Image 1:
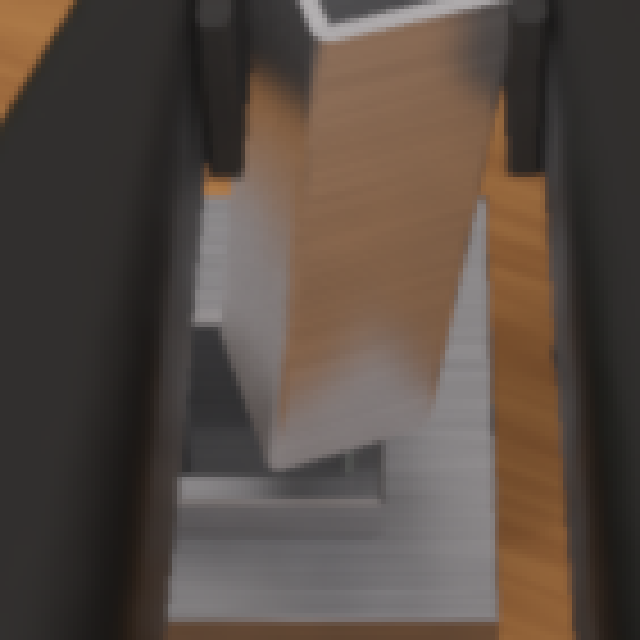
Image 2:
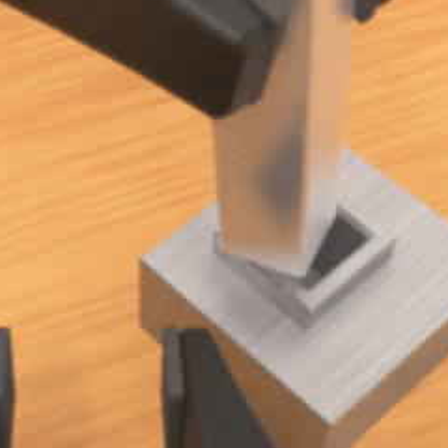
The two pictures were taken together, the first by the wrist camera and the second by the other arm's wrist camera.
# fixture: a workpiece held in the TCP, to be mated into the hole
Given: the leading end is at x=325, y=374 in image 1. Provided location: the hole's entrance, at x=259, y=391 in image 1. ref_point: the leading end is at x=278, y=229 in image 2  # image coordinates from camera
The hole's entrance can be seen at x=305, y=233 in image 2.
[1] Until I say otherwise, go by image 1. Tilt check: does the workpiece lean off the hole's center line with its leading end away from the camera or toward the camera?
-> away
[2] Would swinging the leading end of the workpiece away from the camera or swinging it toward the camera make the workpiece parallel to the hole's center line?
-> toward
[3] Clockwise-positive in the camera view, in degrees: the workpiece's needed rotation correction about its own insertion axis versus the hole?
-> 20°
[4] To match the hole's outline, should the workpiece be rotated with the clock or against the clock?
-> with
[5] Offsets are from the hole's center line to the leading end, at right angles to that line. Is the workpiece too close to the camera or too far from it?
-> Too close
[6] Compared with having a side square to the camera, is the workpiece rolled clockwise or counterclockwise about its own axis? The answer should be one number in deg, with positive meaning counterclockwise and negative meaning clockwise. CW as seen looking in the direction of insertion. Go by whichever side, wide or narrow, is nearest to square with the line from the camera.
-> +26
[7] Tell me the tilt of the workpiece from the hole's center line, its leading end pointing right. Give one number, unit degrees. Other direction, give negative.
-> -5
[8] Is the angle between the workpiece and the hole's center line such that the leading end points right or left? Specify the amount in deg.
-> left, 5°
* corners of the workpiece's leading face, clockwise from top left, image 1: x=217, y=324, x=377, y=281, x=434, y=425, x=269, y=473
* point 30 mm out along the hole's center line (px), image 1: x=245, y=197
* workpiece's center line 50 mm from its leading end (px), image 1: x=371, y=39
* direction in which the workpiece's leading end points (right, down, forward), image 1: [-0.11, 0.62, 0.78]
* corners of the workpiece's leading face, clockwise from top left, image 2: x=255, y=181, x=338, y=209, x=302, y=279, x=217, y=249
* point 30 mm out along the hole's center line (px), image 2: x=331, y=110
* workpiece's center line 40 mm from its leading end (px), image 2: x=280, y=52
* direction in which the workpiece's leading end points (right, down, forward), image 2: [0.12, 0.48, 0.87]
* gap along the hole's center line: 5.3 mm
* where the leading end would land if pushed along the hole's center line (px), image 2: x=275, y=248
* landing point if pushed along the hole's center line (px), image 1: x=326, y=405
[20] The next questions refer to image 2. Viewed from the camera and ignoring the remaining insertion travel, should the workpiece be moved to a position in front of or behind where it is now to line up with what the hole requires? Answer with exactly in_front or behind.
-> behind
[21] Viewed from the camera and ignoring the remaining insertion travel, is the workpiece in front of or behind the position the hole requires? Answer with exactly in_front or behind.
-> in_front
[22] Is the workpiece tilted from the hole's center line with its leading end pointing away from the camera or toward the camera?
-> away
